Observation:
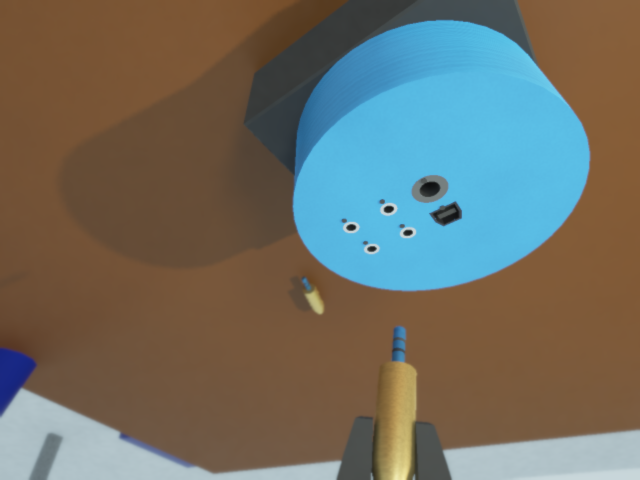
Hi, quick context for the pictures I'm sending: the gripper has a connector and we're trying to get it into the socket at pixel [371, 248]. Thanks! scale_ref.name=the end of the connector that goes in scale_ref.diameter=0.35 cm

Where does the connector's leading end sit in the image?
x=399, y=328

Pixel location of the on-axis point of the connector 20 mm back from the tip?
x=396, y=392

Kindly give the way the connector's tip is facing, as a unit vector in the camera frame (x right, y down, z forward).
[0.18, -0.67, 0.72]

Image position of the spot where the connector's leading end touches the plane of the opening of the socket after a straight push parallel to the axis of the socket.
x=383, y=223

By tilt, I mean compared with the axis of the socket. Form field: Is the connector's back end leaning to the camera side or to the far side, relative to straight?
The back end leans 7° to the camera side.

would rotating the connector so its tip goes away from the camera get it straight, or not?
no

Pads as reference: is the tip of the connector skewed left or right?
right

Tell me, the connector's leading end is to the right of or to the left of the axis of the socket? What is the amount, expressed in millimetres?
right, 6 mm

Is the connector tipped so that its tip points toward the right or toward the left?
Its tip points toward the right.

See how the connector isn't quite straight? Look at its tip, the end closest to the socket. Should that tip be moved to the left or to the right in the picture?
Left

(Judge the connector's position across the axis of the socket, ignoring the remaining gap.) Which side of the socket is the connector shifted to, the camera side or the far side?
The camera side, 13 mm.

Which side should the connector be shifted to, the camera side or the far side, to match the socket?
The far side, 13 mm.
